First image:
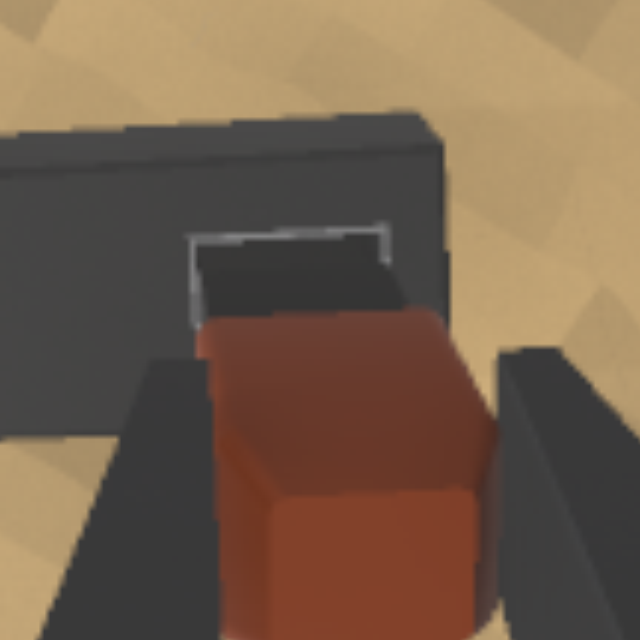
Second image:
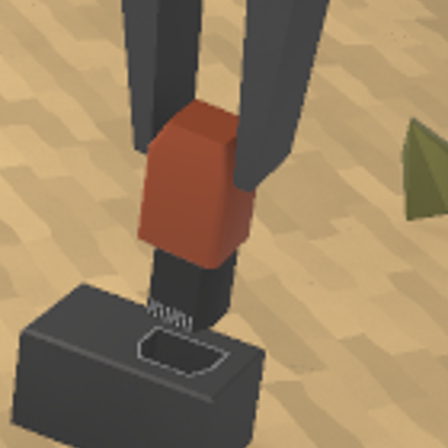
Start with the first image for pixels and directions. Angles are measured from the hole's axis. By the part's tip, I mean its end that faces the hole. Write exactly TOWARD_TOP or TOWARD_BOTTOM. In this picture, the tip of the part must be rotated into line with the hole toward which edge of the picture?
TOWARD_BOTTOM

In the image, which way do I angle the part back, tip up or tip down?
Tip down

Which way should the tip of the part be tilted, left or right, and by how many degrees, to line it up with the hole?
Right, 3 degrees

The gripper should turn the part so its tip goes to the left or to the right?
So the tip goes to the right.
